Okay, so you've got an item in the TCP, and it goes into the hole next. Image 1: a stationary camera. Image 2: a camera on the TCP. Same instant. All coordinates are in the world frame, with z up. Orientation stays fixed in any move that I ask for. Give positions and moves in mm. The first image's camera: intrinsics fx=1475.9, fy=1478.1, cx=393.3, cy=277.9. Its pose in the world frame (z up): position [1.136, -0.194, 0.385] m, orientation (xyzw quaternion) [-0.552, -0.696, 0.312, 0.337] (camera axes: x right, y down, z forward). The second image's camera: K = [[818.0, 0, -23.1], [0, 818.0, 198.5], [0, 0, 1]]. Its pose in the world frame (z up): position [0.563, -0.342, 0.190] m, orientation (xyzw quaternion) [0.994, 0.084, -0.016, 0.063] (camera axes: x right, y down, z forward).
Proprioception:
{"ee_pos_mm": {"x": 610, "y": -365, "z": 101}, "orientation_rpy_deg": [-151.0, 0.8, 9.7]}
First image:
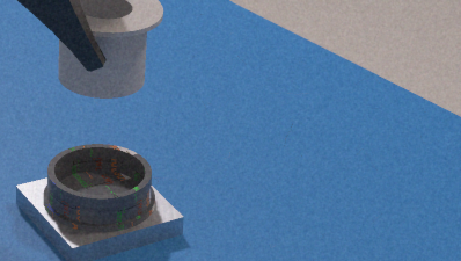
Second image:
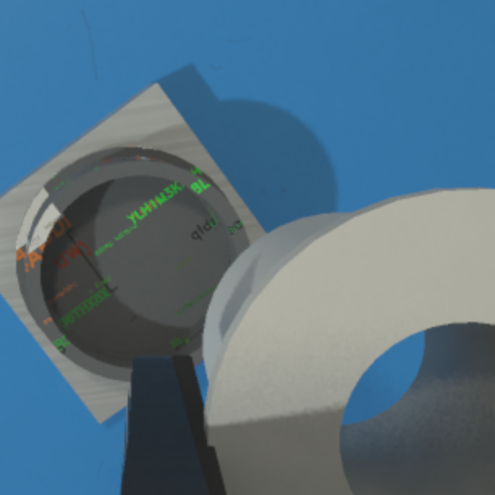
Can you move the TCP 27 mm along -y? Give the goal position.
{"x": 610, "y": -392, "z": 101}

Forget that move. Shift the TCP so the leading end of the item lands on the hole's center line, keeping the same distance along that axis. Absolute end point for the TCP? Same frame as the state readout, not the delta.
{"x": 593, "y": -371, "z": 101}
